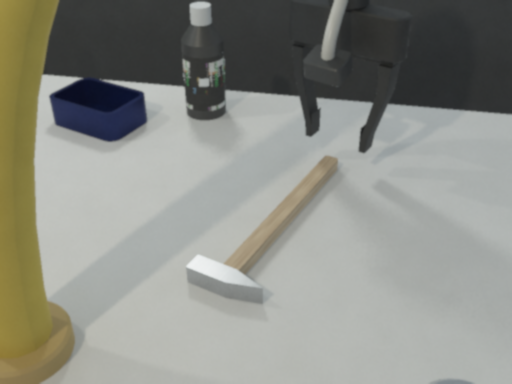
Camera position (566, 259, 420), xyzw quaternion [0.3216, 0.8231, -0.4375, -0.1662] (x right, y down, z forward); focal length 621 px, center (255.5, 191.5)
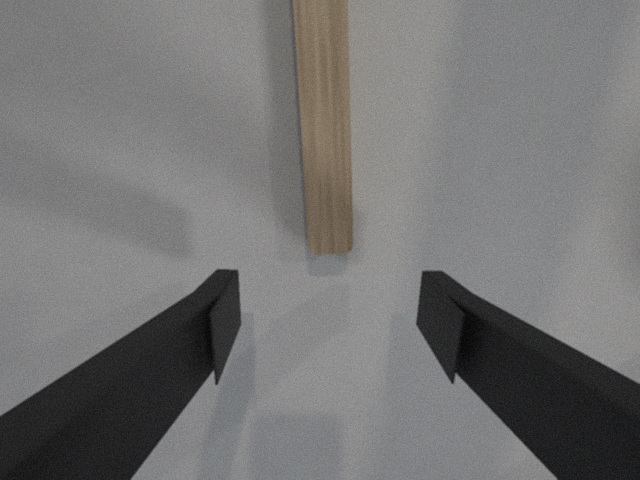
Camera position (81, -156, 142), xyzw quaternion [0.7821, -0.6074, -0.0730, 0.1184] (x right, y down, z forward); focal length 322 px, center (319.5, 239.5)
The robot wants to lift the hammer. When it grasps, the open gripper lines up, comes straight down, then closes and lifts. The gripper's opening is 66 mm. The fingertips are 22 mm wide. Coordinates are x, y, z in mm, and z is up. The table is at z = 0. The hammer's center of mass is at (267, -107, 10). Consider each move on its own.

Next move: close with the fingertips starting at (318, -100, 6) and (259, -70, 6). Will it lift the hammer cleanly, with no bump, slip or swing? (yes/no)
yes

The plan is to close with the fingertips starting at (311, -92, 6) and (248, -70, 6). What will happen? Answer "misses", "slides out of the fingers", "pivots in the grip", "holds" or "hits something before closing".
holds

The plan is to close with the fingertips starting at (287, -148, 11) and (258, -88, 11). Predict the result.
It's held firmly, and lifts cleanly.

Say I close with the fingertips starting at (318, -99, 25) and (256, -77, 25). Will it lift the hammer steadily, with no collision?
No.

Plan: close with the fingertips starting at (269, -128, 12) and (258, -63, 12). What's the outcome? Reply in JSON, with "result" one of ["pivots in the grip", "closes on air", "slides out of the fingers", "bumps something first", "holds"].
{"result": "holds"}
